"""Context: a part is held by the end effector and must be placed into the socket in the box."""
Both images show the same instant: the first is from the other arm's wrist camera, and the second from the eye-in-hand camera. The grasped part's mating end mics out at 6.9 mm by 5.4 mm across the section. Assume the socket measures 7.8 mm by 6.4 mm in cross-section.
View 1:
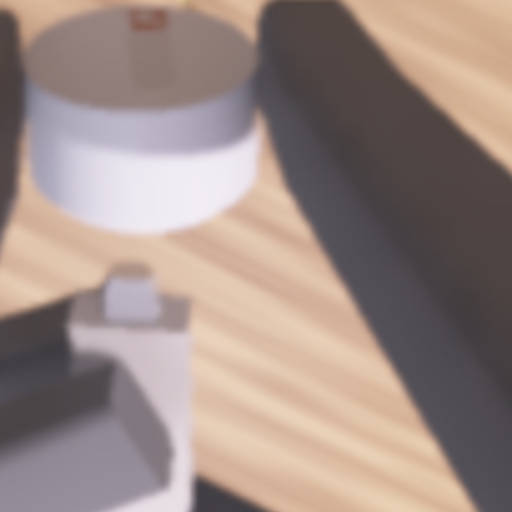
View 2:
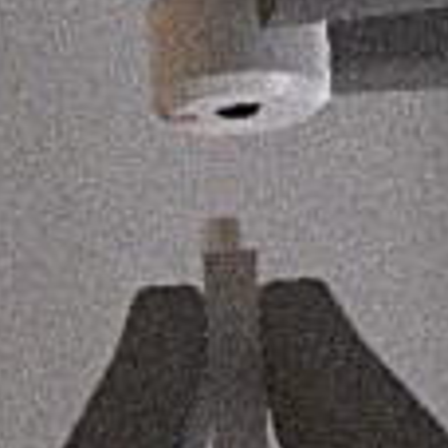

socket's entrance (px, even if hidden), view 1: (125, 178)
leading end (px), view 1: (130, 272)
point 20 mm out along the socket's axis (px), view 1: (129, 319)
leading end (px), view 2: (225, 219)
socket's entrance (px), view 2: (242, 111)
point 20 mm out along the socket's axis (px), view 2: (250, 251)
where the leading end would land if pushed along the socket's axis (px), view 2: (219, 112)
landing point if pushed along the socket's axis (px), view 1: (126, 163)
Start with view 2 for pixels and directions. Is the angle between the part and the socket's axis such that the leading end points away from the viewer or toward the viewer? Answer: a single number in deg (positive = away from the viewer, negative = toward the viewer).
0
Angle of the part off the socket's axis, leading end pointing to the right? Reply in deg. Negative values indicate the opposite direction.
0
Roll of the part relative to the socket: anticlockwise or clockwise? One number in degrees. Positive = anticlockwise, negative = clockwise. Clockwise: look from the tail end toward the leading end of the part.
8
